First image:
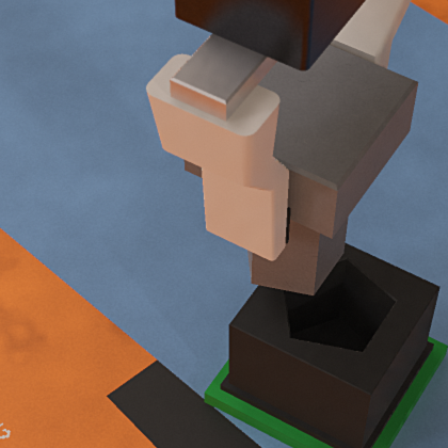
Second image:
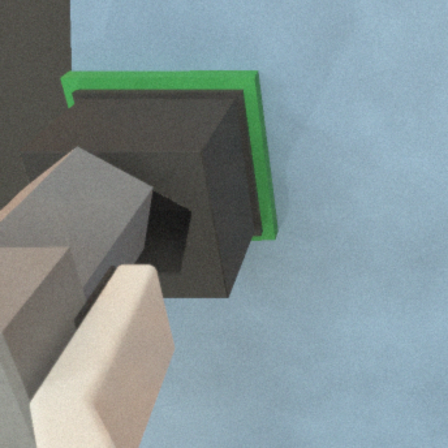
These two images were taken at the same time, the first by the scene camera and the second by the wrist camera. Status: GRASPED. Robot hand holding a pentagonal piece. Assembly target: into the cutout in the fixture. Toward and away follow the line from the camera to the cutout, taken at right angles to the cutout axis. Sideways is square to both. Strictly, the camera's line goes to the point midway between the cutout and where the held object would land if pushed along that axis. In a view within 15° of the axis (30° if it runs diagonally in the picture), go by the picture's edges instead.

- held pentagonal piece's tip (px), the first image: (291, 256)
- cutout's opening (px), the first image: (336, 304)
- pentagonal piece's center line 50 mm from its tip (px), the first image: (299, 141)
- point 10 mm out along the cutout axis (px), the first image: (338, 285)
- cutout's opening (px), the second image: (129, 230)
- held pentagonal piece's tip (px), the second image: (93, 205)
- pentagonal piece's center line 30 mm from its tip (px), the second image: (25, 288)
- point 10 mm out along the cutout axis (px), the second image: (114, 252)
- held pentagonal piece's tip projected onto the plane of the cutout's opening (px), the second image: (116, 177)
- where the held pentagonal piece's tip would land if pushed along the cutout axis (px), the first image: (289, 282)
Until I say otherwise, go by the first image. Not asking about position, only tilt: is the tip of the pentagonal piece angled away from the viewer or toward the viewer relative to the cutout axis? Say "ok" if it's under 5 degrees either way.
ok
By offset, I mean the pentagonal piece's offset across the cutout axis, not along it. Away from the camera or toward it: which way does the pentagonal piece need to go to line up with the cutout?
toward
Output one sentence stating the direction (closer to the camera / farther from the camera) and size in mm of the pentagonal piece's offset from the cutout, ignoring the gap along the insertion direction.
The pentagonal piece is 7 mm farther from the camera.
